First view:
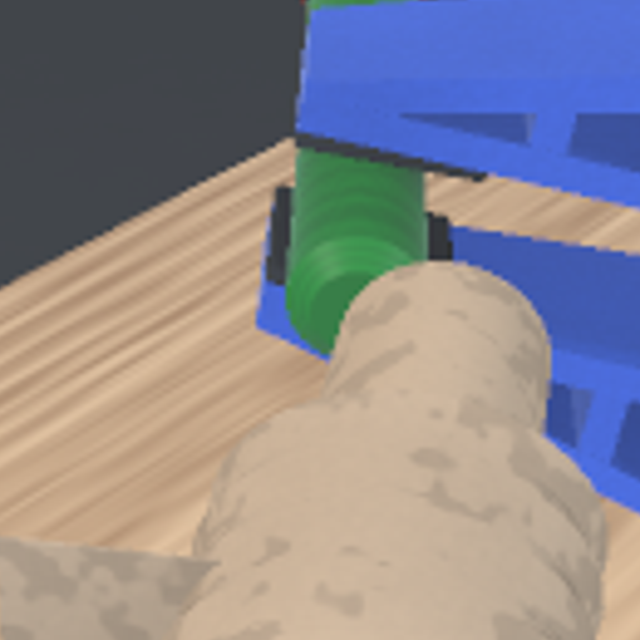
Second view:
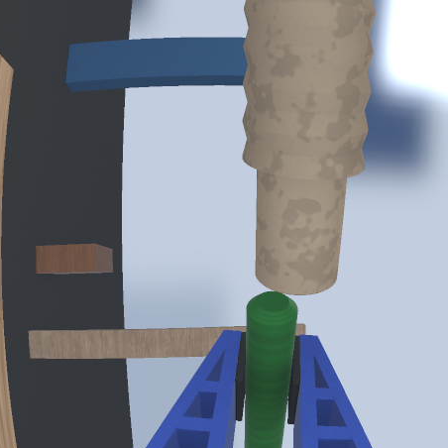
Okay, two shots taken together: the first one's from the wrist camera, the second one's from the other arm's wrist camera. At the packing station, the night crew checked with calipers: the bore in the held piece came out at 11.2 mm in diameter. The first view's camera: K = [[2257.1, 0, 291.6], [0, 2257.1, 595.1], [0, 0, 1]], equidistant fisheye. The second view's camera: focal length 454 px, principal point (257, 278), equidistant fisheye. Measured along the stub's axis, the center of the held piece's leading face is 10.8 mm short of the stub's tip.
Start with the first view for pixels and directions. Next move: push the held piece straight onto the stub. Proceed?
No. Swing the held piece's rear end 7° right, pivoting on its leading end. Move the held piece 6.2 mm left and 2.7 mm to the far side. Then slide it straight on.
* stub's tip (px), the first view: (357, 313)
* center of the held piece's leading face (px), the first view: (444, 354)
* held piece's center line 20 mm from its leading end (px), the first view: (411, 514)
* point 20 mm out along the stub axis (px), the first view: (354, 459)
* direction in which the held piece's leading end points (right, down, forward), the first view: [0.16, -0.58, 0.80]
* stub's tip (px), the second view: (272, 301)
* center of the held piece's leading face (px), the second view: (296, 275)
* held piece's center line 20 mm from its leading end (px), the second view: (302, 168)
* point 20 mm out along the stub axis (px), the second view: (277, 215)
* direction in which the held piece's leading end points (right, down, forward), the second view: [-0.02, 0.88, 0.48]
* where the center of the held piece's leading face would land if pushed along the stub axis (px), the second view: (291, 319)
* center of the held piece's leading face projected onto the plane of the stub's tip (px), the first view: (441, 280)
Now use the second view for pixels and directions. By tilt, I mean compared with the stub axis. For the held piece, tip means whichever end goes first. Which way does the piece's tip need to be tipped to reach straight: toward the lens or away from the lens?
Away from the lens, by 7°.
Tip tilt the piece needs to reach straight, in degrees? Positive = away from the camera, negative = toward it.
+7°
